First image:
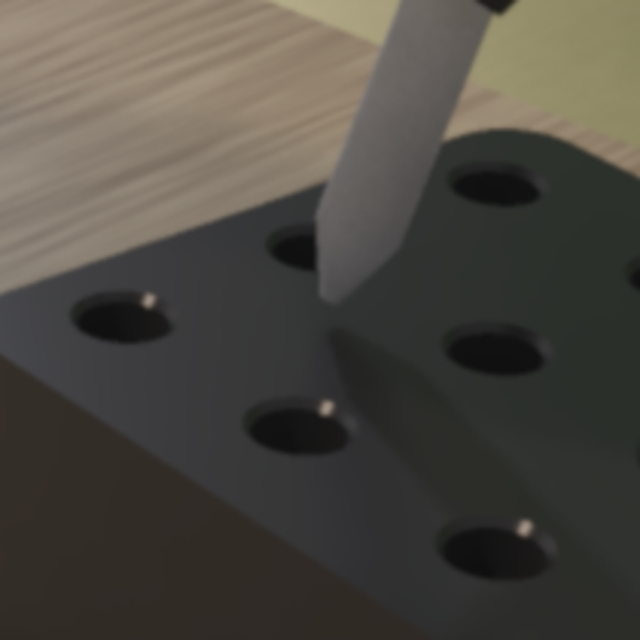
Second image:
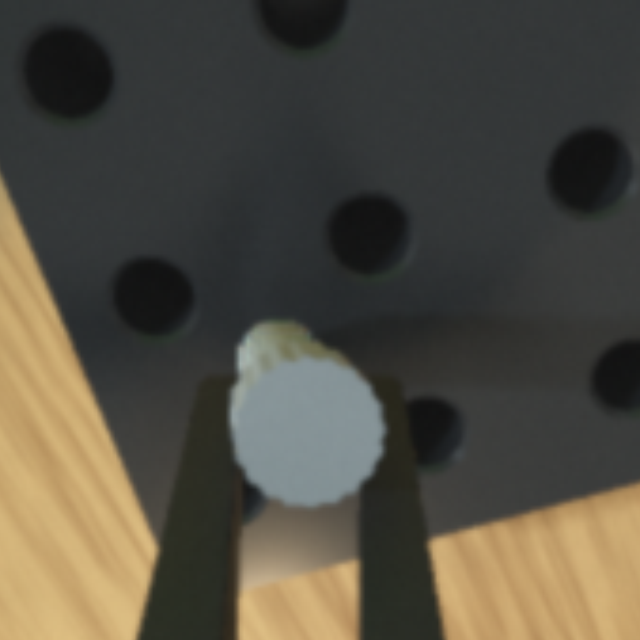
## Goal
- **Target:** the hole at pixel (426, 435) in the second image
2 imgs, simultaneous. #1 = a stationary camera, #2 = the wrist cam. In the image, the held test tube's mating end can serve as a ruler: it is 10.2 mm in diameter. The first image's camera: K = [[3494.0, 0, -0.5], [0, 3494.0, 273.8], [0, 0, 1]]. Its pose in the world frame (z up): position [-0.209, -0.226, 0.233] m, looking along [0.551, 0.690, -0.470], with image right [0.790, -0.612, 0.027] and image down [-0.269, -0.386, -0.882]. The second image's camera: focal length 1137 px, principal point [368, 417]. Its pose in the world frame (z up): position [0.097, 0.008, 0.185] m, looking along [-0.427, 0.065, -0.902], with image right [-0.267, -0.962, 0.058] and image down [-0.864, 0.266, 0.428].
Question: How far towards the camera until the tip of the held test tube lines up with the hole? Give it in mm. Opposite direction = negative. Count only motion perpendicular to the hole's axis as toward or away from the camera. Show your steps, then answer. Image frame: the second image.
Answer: The second image: tip at [275, 351], hole at [426, 435]
The first image: tip at [331, 298], hole at [300, 426]
Let g be the gap along the axis, d the offset away from the second image's camera, and s the offset to the right in the second image
s ≈ -19.6 mm
In the second image it looks -15.6 mm out along the axis: 0.45 g + 0.88 d + 0.12 s = -15.6
In the first image it looks 14.9 mm out along the axis: 0.86 g - 0.28 d - 0.42 s = 14.9
Solving: g = 2.4 mm, d = -16.3 mm
Answer: -16.3

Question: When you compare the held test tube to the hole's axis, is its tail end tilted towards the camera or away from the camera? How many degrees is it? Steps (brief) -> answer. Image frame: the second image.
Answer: If it were straight, the held test tube would be seen about 22° from end-on
It's seen about 7° from end-on
Its tail end leans 22 - 7 = 15° towards the camera, so its tip points away from the camera
Answer: Towards, 15°

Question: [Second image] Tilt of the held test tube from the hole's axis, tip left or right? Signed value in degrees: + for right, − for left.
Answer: -6
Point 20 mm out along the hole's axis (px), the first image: [312, 264]
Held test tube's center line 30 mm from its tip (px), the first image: [422, 69]
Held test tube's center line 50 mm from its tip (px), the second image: [301, 414]
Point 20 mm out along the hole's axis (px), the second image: [443, 505]
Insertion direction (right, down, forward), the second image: [-0.06, -0.43, 0.90]
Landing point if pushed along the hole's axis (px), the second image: [275, 344]
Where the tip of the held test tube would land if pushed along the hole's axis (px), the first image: [329, 317]
